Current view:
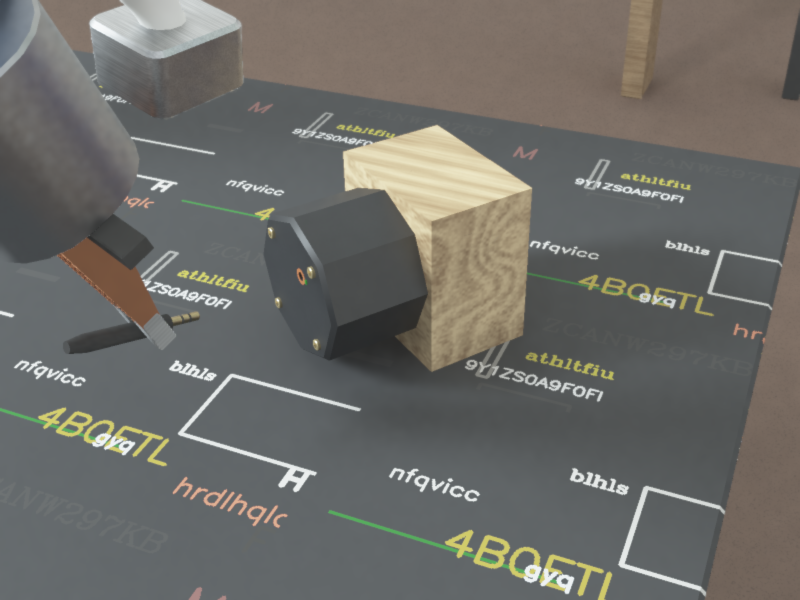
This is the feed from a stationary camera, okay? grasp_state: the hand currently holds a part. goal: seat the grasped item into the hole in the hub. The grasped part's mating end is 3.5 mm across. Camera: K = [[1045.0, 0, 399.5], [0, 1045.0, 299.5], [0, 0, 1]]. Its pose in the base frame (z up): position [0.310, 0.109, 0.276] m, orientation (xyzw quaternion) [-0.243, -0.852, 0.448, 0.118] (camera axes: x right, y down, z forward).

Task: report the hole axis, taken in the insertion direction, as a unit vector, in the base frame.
[-1.00, 0.00, 0.00]
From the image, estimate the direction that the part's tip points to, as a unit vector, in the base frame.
[-0.93, -0.26, -0.27]
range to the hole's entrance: 41.7 cm
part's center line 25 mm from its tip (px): (142, 329)
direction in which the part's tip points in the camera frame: [0.66, -0.19, 0.72]
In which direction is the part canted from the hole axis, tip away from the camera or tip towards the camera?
away
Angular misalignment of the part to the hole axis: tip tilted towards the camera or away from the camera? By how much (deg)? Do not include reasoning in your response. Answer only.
22 degrees away
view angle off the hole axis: 70 degrees
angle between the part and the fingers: 50 degrees
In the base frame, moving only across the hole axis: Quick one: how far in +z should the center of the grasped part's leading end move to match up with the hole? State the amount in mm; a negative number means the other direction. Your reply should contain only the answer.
2.0
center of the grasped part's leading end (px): (197, 315)
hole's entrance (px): (300, 276)
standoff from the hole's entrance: 44.1 mm
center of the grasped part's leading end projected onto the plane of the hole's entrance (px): (301, 280)
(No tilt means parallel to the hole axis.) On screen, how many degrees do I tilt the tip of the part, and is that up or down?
4°, up
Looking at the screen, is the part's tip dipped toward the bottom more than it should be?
Yes
